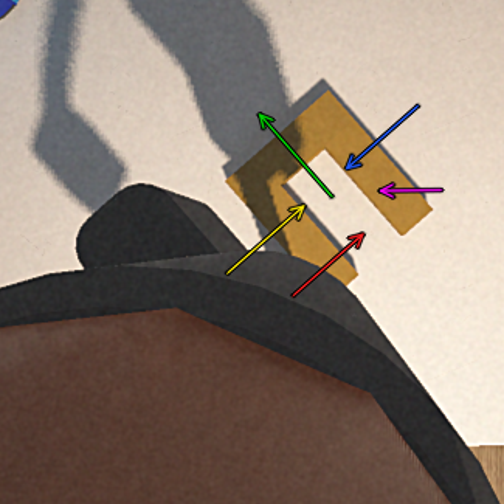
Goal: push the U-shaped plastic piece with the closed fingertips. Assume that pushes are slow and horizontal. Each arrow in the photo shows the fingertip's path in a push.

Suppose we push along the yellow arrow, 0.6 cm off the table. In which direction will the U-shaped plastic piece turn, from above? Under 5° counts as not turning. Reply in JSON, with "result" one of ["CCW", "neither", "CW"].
{"result": "neither"}
